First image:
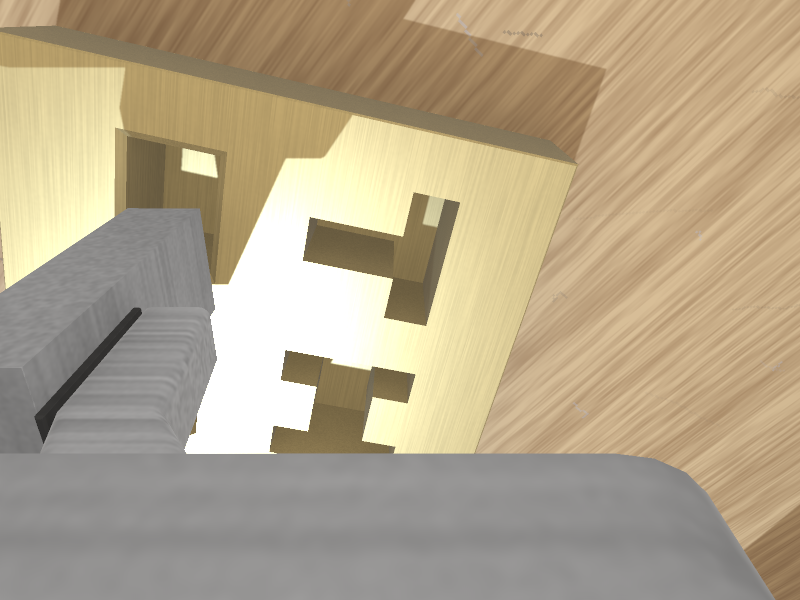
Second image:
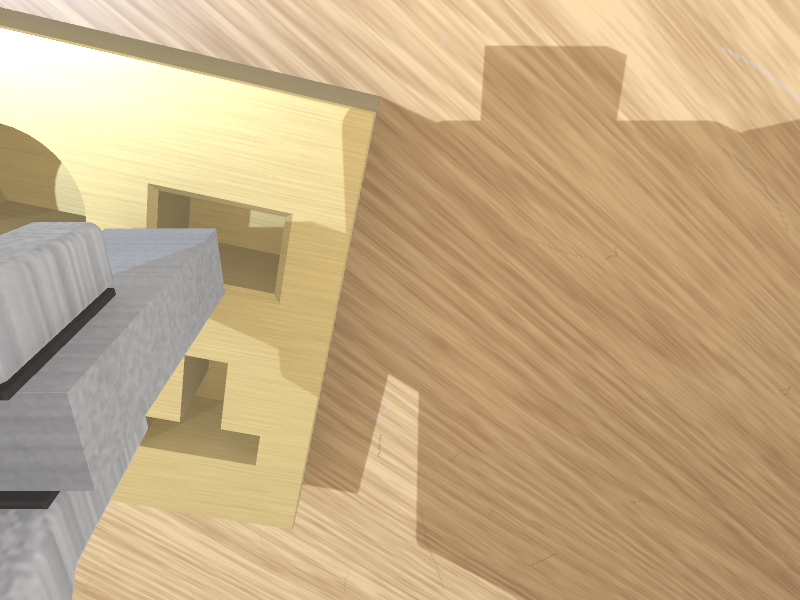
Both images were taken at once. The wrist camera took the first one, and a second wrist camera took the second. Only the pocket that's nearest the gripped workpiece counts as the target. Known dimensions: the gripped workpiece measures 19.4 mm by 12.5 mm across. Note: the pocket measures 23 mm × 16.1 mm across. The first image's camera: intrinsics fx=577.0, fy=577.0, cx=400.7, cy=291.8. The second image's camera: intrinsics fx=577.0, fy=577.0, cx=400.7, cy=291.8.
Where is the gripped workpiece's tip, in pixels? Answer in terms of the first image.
(173, 260)
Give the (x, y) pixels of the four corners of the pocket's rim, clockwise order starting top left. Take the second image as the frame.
(155, 192), (284, 219), (273, 297), (152, 273)
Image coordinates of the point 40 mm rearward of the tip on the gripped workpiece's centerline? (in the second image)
(41, 387)
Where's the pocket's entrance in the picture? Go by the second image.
(216, 246)
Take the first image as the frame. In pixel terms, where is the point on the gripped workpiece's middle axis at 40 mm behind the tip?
(45, 390)
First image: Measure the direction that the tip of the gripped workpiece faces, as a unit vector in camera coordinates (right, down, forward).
[0.02, -0.43, 0.90]
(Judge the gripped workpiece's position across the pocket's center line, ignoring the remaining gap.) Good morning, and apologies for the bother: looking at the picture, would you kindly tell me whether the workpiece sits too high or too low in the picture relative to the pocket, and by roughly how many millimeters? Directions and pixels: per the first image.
Too low, by 7.9 mm
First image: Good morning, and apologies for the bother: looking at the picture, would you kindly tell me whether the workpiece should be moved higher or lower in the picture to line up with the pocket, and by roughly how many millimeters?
Higher, by 7.9 mm
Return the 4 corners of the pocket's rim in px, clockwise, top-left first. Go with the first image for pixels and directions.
(123, 137), (218, 158), (208, 276), (121, 259)
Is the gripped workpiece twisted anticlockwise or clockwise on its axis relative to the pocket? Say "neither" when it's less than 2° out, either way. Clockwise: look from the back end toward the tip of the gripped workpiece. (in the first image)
anticlockwise
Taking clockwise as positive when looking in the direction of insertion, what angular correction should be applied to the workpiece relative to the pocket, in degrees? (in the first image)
13°
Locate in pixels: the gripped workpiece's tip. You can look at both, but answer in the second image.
(166, 261)
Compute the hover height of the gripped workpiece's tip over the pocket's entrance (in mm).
4.3 mm
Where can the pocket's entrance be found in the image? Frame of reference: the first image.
(168, 210)
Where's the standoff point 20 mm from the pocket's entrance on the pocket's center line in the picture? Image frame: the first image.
(119, 251)
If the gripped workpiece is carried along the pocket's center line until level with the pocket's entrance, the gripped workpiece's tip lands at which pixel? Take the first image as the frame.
(181, 251)
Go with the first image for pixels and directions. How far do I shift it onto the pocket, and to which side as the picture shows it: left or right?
1.1 mm to the left
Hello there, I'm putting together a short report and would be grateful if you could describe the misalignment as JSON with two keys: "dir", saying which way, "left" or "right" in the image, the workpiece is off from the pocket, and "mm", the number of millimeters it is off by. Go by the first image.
{"dir": "right", "mm": 1.1}
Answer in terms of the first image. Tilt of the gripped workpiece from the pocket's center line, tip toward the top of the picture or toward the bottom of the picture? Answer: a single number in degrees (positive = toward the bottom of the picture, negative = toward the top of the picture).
0
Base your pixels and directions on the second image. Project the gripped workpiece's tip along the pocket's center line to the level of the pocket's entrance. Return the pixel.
(175, 252)
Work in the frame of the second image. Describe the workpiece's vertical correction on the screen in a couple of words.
Move it up
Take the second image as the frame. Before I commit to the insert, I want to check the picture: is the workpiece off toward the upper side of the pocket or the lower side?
It's off toward the lower side in the picture.
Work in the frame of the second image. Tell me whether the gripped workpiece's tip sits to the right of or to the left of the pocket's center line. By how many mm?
left, 7.9 mm
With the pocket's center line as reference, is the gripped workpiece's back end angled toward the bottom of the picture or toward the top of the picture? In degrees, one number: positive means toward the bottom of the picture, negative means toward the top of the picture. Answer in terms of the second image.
-1
